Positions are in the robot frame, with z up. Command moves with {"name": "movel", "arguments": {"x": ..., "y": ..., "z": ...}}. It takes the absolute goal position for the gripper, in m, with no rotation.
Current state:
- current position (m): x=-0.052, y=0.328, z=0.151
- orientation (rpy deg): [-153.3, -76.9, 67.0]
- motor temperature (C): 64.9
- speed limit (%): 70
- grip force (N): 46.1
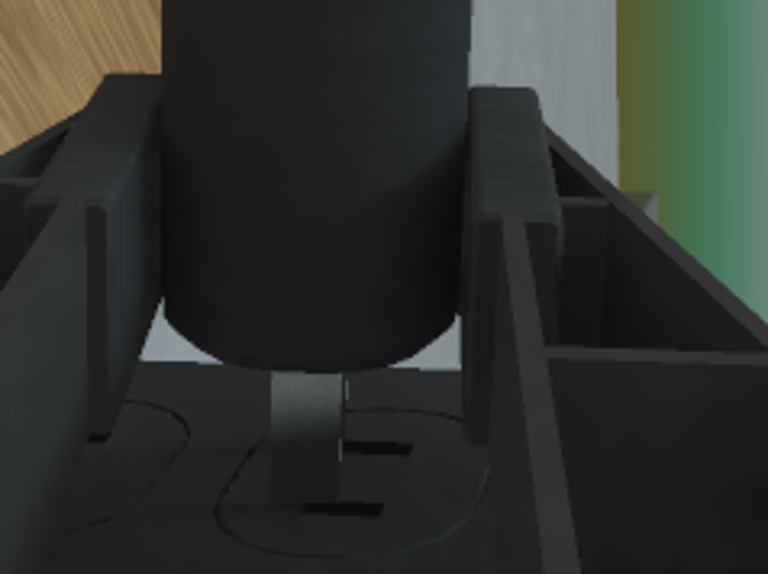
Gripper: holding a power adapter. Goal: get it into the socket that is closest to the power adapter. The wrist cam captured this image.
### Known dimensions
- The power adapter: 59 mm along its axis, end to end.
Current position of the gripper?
x=-0.052, y=0.328, z=0.151
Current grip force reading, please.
46.1 N
